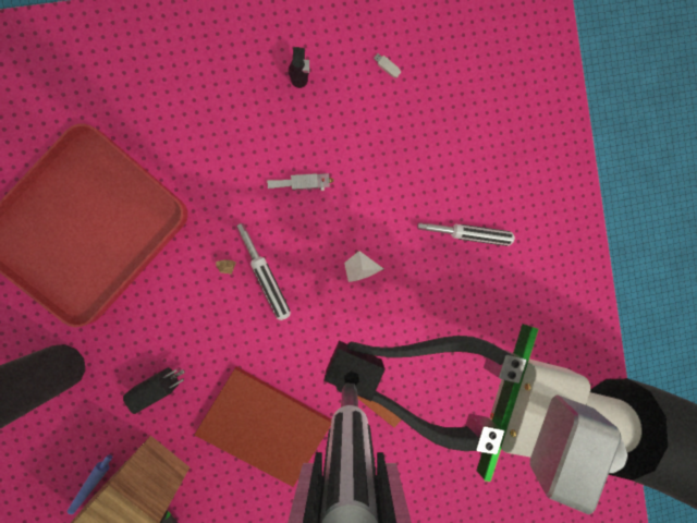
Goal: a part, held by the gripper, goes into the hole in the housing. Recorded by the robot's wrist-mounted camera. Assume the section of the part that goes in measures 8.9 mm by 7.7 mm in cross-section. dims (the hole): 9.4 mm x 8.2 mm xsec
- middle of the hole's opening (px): [351, 379]
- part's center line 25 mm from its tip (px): [349, 406]
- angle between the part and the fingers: 0°
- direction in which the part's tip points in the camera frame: [0.00, 0.00, 1.00]
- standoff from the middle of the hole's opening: 9 mm
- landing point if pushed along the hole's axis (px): [349, 384]
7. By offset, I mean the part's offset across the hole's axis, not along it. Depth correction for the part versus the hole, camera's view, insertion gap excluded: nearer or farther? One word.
nearer
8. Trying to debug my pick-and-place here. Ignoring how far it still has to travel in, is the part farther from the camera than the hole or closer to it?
Farther
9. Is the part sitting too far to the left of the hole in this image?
Yes
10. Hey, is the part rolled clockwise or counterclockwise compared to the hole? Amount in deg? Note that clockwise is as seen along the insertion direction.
22° counterclockwise
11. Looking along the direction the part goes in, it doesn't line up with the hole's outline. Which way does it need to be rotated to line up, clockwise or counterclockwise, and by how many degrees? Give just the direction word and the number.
clockwise 22
